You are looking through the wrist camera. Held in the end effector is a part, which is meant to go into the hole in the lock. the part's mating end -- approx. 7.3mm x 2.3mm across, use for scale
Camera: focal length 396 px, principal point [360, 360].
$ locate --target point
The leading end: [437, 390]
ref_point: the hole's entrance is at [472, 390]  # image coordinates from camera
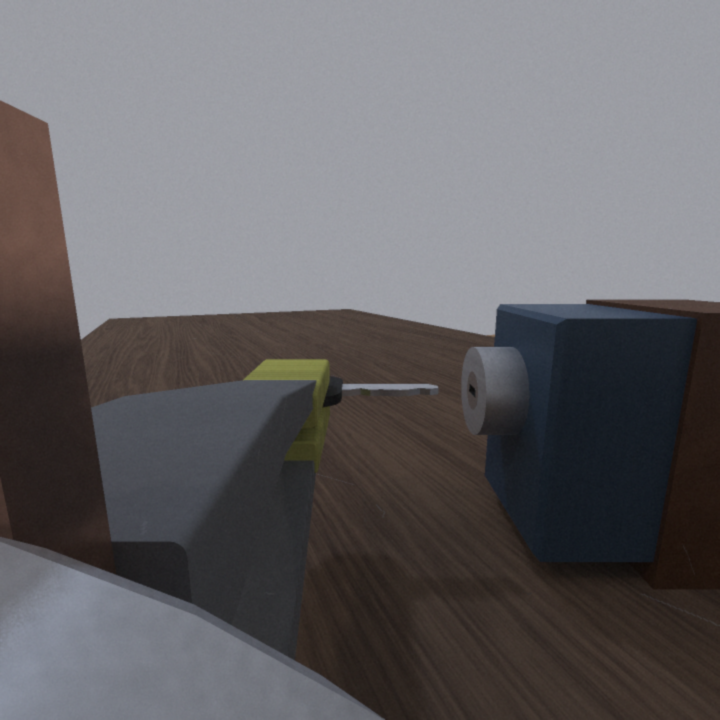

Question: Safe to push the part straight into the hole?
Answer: Yes. It's lined up and straight, so push it straight in.
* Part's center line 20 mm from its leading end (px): [380, 390]
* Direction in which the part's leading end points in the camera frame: [1.00, 0.00, 0.00]
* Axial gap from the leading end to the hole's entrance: 12.0 mm
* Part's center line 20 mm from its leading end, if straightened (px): [380, 390]
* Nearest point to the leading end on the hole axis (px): [437, 390]
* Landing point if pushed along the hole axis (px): [472, 390]
